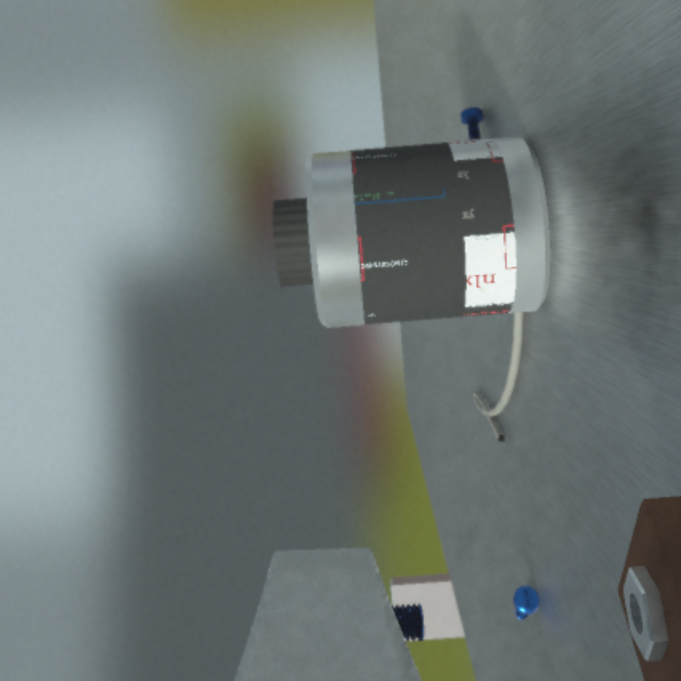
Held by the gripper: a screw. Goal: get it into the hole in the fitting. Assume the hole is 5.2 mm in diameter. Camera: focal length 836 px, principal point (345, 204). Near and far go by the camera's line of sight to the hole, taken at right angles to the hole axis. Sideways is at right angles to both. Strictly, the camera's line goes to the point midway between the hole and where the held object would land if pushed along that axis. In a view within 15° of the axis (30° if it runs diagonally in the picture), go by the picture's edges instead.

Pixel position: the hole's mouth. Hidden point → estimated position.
(635, 613)

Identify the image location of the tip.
(421, 622)

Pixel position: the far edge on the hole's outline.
(631, 613)

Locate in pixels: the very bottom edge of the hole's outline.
(640, 634)

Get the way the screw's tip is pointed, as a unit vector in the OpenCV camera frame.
[1.00, -0.01, 0.04]

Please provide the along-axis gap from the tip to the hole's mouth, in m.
0.030 m

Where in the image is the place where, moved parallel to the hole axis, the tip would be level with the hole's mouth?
(632, 606)

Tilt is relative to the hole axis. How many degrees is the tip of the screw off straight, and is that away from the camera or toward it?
5°, away from the camera

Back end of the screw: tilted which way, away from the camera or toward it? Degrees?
Toward the camera, 5°

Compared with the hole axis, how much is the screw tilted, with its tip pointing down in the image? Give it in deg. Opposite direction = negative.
+2

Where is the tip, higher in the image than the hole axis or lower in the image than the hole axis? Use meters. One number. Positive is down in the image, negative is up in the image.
-0.001

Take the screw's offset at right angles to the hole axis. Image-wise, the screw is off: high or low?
High
